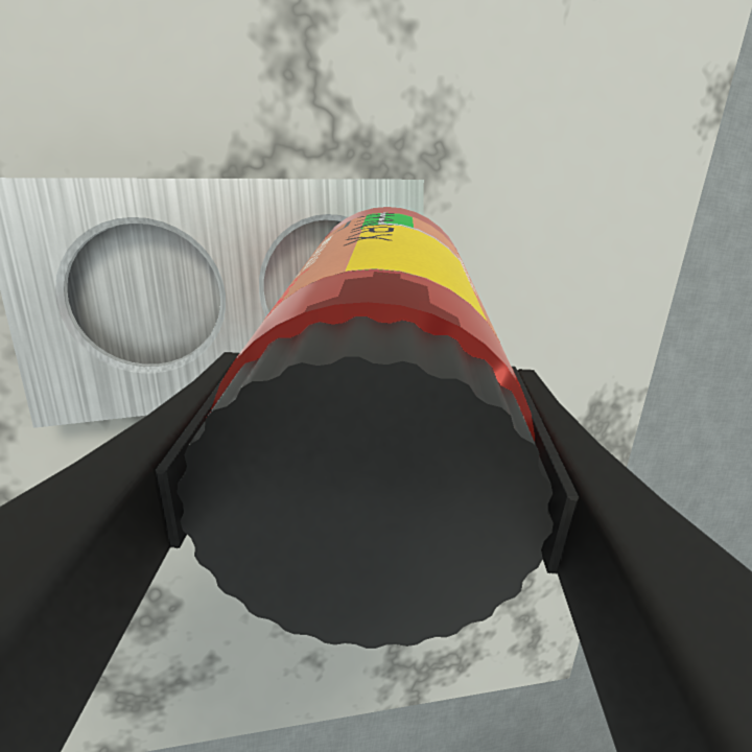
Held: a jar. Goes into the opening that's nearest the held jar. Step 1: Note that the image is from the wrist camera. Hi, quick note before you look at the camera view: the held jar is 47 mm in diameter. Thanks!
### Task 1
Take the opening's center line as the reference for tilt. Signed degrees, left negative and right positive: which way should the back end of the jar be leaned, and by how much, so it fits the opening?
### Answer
+19°

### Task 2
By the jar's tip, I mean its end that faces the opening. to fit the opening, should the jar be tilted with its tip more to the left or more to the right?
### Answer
left

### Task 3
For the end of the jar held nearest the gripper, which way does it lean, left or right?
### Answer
left

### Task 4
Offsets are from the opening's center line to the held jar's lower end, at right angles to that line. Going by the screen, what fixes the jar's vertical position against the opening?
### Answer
Bring it lower

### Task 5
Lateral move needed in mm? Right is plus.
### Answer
-8.0 mm

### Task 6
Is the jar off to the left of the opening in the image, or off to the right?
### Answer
It's off to the right.

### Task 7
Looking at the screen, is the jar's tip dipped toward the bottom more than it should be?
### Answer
No

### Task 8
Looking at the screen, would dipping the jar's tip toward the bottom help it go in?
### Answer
Yes

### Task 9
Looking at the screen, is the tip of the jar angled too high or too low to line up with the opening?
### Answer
Too high
